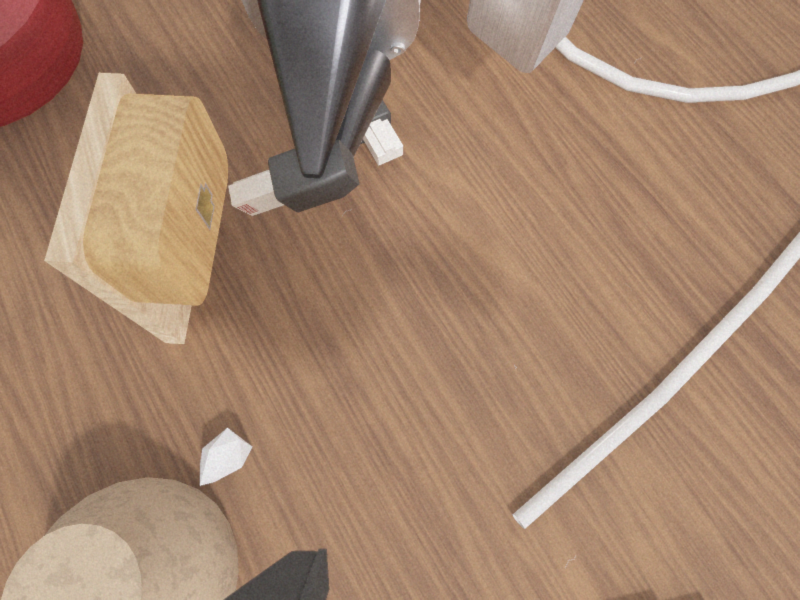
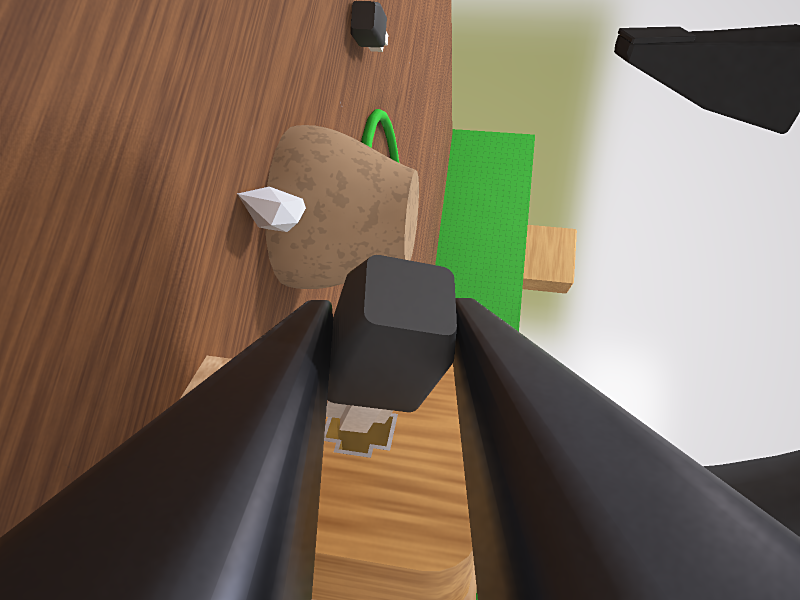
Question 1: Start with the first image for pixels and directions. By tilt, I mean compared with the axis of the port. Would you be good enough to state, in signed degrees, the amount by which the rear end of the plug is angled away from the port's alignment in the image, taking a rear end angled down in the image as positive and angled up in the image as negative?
-20°
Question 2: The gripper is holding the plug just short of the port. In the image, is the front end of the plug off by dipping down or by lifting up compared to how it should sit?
down
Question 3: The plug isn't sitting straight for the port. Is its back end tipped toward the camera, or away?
Toward
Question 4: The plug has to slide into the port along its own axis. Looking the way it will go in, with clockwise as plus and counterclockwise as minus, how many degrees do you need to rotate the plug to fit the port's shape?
+11°
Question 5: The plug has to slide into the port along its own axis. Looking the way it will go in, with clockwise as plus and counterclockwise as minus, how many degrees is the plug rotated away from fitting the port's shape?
-11°
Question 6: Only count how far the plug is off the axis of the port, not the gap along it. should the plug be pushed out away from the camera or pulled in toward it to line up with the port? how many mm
pulled in toward the camera, 1.1 mm
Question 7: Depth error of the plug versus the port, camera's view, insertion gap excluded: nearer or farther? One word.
farther
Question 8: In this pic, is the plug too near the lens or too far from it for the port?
Too far
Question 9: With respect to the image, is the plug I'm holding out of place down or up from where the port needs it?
up
